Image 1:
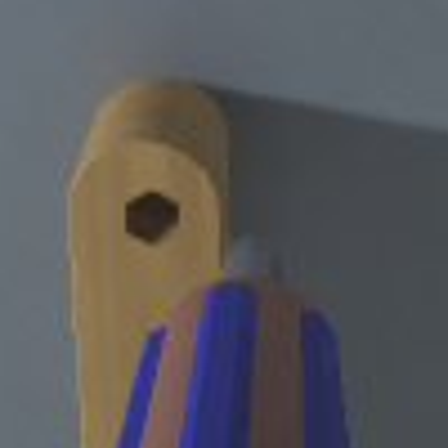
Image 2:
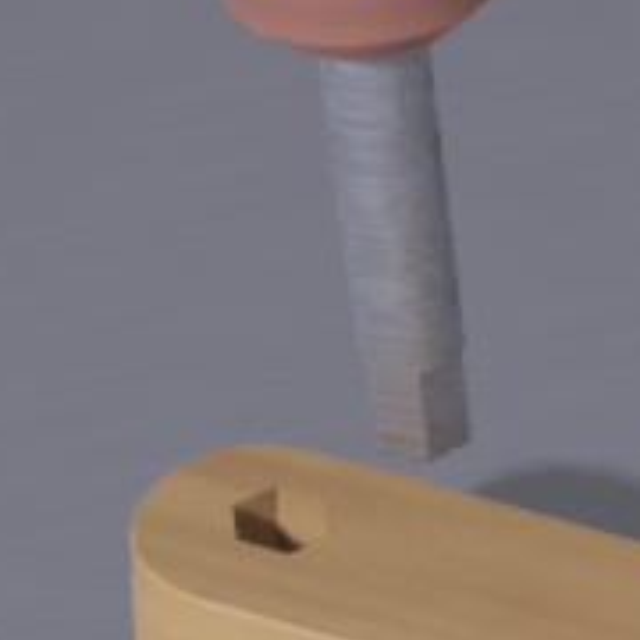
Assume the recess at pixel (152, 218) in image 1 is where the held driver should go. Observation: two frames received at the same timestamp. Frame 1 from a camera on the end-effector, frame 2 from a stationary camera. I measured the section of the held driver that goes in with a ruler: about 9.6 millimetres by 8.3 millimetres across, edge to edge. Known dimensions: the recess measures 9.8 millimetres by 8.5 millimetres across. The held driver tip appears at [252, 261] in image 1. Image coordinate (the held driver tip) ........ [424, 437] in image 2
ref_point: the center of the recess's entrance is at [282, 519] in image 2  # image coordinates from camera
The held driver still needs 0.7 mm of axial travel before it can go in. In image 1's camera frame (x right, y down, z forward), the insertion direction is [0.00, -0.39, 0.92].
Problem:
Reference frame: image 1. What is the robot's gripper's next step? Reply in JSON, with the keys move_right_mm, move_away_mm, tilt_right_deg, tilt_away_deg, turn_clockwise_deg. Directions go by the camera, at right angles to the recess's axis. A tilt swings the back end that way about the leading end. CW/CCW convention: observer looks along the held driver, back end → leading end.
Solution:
{"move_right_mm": -16.4, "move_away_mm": -4.9, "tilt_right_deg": 1, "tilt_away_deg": 7, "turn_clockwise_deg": 0}
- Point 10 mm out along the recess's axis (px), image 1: [147, 243]
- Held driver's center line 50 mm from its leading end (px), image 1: [244, 372]
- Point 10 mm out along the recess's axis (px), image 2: [281, 429]
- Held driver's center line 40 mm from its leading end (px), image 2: [373, 46]
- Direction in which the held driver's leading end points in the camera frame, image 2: [0.04, 0.74, 0.67]
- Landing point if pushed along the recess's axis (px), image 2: [423, 443]
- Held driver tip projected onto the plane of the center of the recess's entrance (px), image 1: [252, 259]
